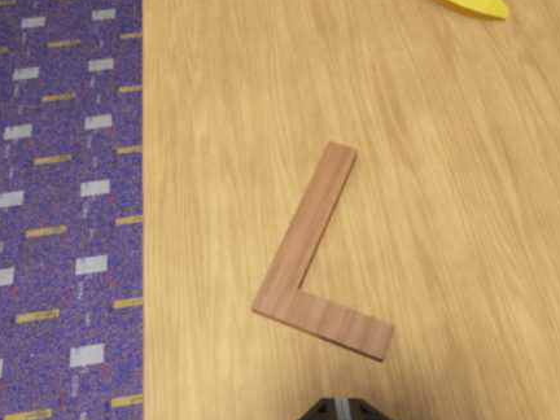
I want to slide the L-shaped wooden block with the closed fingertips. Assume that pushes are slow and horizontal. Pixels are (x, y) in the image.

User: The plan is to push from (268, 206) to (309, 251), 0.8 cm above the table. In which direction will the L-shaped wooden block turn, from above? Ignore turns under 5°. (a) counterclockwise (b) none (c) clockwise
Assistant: b
